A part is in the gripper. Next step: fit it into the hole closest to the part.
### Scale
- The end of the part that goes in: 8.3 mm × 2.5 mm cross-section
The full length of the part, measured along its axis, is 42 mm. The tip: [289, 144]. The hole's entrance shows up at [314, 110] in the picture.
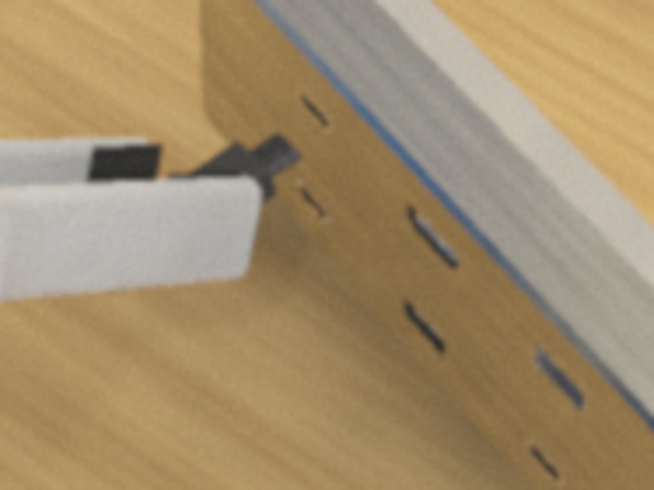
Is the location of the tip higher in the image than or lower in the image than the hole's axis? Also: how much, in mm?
Lower, 3 mm

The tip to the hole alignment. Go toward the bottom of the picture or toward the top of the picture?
Up

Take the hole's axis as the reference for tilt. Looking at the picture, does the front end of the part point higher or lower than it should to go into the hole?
higher

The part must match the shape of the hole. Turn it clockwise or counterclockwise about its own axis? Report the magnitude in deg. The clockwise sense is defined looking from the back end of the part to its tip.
Unclear from this view: somewhere between 34° clockwise and 1° counterclockwise. I'd look again from closer, or from another side.

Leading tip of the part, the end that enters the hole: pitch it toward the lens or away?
Away

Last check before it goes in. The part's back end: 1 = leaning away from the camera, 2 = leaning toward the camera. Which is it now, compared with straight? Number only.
1

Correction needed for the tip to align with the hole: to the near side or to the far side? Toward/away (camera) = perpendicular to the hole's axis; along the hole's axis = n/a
Far side

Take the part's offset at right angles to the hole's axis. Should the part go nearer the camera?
No

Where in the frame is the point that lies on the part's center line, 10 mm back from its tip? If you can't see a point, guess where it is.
[244, 175]

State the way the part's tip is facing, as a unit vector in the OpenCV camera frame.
[0.80, -0.56, 0.21]

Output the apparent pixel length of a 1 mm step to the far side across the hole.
2.2

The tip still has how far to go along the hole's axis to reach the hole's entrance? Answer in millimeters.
8 mm

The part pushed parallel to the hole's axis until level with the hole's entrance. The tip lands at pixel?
[328, 124]
